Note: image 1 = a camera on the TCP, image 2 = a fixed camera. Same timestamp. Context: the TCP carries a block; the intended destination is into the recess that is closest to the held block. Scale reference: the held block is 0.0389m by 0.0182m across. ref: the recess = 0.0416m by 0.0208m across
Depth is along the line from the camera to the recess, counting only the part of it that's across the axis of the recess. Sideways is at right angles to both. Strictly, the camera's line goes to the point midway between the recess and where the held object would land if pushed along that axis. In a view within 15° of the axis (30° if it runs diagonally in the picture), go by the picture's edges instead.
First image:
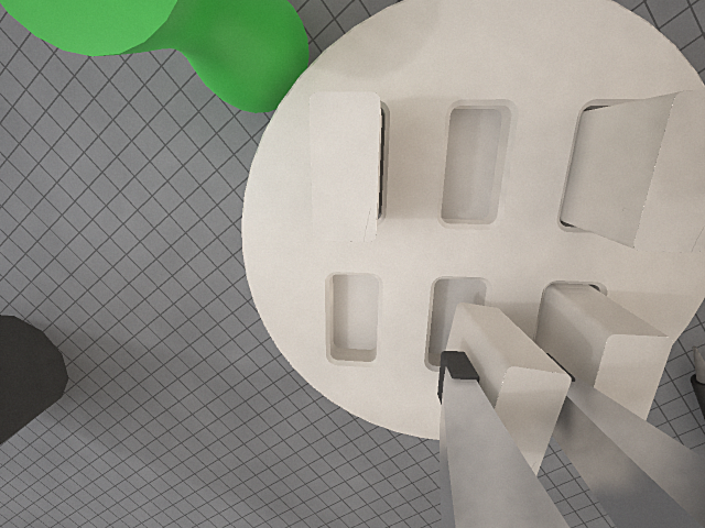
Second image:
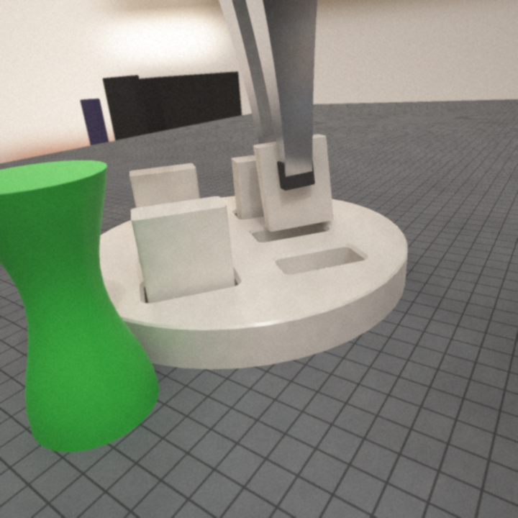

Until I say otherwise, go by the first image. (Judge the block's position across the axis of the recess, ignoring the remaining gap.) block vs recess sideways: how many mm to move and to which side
1.0 mm, left

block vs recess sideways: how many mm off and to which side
1.0 mm, right

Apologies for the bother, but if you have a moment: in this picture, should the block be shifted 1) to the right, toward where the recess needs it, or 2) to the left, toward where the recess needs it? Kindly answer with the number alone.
2

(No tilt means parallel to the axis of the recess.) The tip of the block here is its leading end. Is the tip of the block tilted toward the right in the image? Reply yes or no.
no

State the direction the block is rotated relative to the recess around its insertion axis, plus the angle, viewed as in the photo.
clockwise, 8°

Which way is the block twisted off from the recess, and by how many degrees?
Clockwise, 8°

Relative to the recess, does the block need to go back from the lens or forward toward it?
Forward toward the lens, 9.8 mm.

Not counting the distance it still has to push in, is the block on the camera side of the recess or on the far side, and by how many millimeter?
On the far side, 9.8 mm.

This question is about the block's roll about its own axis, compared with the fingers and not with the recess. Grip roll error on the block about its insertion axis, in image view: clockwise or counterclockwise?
clockwise

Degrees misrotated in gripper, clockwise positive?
+8°

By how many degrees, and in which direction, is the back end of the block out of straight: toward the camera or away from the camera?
2°, toward the camera

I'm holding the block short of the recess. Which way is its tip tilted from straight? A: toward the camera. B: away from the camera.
B

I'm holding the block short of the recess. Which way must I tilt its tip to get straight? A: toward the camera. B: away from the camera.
A
